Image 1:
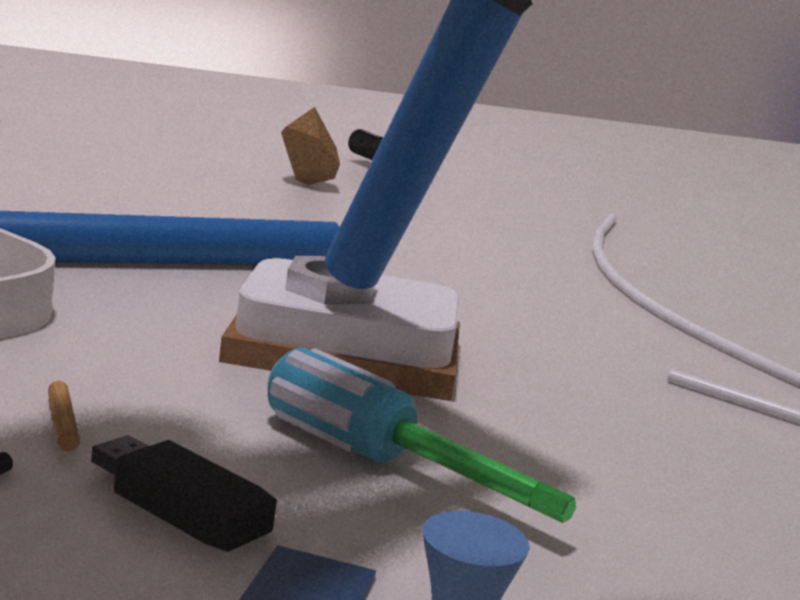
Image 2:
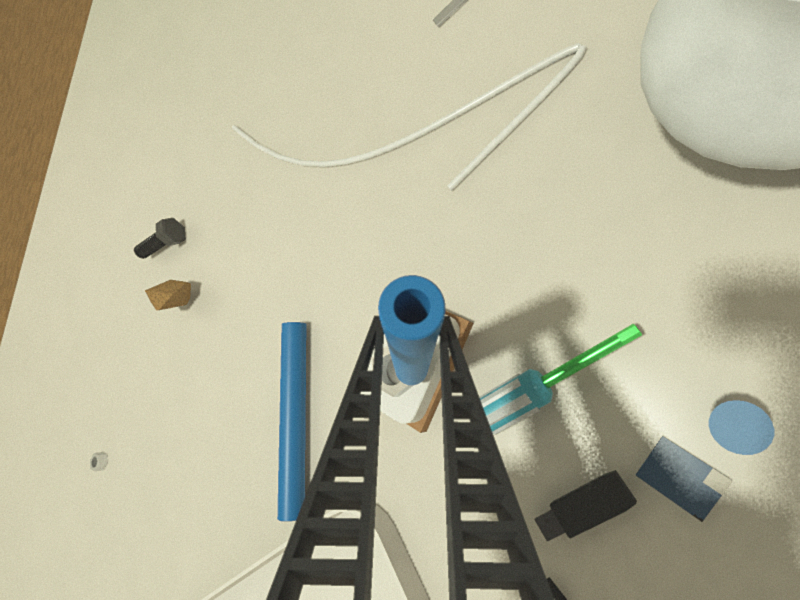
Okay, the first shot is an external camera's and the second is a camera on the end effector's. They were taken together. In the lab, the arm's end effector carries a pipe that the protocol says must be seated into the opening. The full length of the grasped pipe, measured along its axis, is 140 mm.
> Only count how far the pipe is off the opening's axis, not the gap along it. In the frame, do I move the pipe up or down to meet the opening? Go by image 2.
down
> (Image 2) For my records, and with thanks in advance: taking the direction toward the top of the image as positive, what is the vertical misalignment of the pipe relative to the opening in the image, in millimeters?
+1.2 mm
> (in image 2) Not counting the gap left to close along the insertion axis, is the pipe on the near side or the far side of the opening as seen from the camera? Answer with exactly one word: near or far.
near
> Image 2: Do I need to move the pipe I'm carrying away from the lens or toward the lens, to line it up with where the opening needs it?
I need to move it away from the lens.
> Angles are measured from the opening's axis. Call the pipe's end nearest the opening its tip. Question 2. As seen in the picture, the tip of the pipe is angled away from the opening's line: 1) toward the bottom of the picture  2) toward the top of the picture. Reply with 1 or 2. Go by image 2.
1
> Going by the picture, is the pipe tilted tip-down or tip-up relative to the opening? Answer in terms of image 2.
tip-down
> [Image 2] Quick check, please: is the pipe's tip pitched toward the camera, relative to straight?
No
